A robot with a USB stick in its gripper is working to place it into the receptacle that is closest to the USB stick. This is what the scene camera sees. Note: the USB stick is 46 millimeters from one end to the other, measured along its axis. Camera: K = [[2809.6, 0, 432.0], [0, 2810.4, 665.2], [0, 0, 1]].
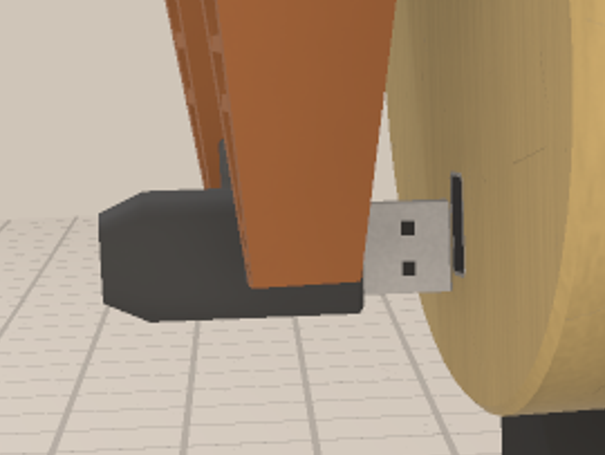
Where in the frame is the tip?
(449, 245)

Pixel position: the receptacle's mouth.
(457, 224)

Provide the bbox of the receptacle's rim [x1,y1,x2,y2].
[451, 175, 464, 274]

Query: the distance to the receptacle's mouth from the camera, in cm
37.8 cm

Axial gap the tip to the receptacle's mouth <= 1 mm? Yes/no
Yes

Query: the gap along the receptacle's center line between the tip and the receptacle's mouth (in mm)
0.5 mm

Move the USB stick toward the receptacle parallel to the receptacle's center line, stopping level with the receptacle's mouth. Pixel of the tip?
(453, 244)

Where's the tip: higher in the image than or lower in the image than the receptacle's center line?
Lower

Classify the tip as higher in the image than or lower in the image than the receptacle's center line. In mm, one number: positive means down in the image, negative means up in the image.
2.6

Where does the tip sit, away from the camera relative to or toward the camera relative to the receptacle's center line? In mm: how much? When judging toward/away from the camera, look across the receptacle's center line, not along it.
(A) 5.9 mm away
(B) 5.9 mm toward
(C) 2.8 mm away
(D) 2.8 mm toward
C

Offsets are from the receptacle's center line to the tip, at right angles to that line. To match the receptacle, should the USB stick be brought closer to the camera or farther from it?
Closer

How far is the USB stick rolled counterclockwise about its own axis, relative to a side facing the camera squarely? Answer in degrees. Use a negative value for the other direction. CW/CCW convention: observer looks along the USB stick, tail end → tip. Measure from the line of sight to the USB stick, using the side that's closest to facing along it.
-5

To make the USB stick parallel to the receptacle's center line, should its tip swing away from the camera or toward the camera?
Away

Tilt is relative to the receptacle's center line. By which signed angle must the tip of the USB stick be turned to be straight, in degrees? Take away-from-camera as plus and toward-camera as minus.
+10°

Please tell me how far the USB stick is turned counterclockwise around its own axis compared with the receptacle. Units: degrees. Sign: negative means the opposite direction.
0
